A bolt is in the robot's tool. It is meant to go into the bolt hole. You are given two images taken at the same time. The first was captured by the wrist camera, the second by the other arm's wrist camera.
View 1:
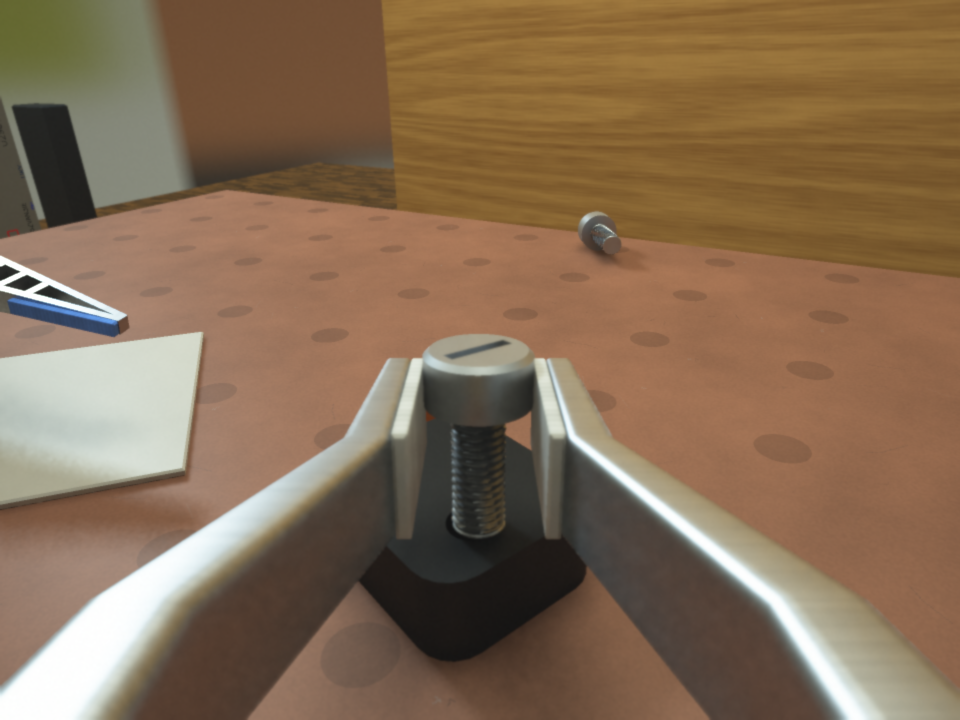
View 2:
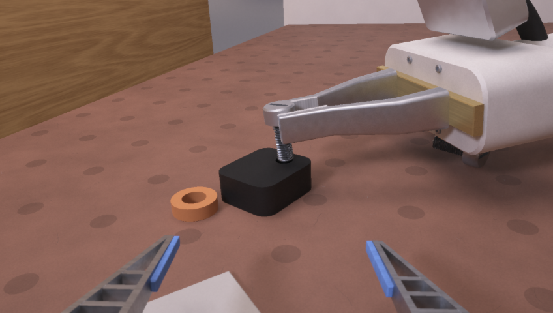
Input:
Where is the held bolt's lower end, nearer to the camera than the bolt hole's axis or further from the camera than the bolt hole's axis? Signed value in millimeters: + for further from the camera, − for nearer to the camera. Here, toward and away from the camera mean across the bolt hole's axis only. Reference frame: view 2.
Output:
1.2
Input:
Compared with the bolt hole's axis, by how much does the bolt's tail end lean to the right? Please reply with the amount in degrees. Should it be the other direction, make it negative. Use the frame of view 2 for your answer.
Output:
-5
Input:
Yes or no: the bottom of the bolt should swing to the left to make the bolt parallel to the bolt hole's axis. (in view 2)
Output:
yes
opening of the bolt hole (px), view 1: (473, 522)
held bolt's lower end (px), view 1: (478, 524)
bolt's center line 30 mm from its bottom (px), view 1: (478, 374)
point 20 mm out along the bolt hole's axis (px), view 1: (470, 431)
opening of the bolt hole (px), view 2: (284, 160)
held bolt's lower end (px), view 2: (285, 158)
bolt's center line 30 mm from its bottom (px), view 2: (279, 112)
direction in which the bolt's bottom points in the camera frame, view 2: [0.14, 0.91, 0.39]
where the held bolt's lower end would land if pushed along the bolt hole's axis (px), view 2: (285, 159)
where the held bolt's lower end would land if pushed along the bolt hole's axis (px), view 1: (478, 526)
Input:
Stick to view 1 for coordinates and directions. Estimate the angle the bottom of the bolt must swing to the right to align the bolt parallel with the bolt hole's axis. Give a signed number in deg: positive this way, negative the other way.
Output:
1
